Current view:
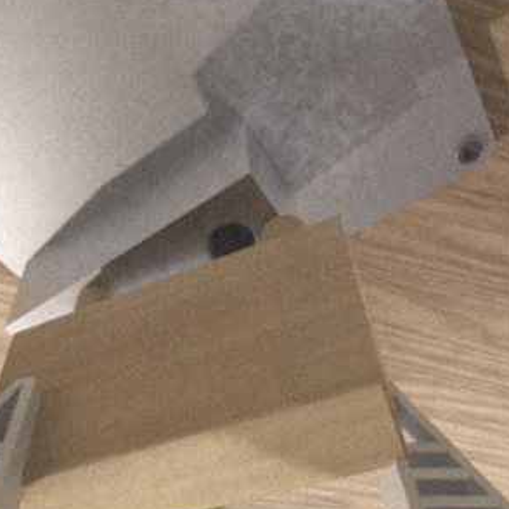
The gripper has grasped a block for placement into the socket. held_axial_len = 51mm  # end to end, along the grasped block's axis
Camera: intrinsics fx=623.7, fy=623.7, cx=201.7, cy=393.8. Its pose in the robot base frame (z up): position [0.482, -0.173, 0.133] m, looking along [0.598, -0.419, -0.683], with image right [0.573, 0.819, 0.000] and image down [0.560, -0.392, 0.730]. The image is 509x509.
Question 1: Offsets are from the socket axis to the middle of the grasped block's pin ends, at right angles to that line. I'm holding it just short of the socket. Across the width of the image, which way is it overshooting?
To the right.
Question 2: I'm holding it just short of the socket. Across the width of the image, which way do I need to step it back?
To the left.
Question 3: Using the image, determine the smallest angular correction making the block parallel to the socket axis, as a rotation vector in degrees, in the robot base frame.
[0, 0, 0]
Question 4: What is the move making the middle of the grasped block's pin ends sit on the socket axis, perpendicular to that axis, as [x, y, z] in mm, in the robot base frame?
[0.9, -10.3, 0.0]
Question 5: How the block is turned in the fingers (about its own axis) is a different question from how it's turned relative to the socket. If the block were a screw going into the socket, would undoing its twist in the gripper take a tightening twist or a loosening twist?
It would take a tightening twist of 24 degrees.
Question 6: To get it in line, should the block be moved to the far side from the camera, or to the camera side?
To the far side from the camera, 7.3 mm.
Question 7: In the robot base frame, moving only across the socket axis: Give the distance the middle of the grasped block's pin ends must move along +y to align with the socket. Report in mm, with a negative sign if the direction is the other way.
-10.3
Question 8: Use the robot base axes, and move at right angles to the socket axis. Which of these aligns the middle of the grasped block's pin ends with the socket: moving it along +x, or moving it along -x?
+x
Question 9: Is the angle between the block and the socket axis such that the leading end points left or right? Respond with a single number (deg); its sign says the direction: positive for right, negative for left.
1
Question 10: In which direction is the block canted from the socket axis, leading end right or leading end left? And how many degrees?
Right, 1 deg
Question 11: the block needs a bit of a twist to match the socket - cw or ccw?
ccw
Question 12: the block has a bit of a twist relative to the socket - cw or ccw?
cw
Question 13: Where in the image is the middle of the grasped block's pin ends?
(186, 269)
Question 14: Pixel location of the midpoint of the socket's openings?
(148, 295)
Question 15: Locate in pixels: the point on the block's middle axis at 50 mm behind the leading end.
(176, 475)
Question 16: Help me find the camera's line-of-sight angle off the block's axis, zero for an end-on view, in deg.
36 deg
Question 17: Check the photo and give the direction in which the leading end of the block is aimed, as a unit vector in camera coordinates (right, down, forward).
[0.01, -0.73, 0.68]
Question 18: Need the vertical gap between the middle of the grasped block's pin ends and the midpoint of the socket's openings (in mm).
0.4 mm
